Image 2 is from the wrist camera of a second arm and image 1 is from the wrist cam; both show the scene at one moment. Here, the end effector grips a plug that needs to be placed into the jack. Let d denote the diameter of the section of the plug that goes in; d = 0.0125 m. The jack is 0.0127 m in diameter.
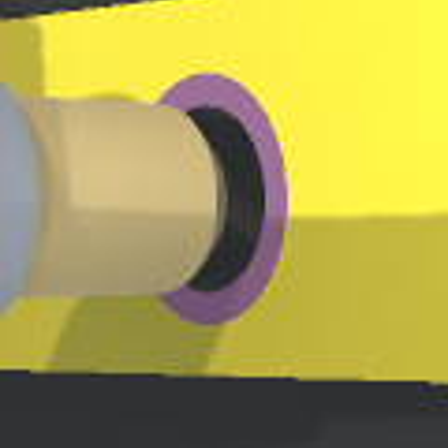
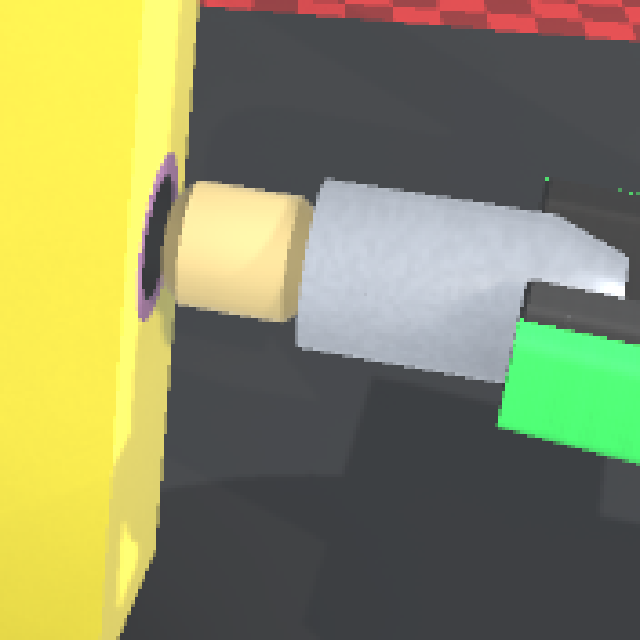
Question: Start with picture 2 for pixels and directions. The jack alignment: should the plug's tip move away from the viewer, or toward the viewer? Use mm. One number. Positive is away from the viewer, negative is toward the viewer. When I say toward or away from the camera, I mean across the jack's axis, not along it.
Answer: 0
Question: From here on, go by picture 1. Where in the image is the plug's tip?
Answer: (185, 198)
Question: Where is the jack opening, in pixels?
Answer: (206, 199)
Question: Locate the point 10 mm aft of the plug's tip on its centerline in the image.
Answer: (28, 197)
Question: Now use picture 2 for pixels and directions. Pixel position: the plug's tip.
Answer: (171, 239)
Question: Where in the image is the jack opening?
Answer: (157, 237)
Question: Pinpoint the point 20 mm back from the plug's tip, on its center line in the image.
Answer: (375, 273)
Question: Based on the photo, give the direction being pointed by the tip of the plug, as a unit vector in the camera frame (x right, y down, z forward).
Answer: [-0.95, -0.15, 0.28]
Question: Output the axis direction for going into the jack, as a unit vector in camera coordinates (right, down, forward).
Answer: [-0.95, -0.15, 0.28]
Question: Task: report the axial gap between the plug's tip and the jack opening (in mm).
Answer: 1
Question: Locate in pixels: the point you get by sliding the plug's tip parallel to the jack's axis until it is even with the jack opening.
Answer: (157, 237)
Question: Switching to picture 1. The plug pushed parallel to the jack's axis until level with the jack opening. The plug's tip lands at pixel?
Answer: (206, 199)
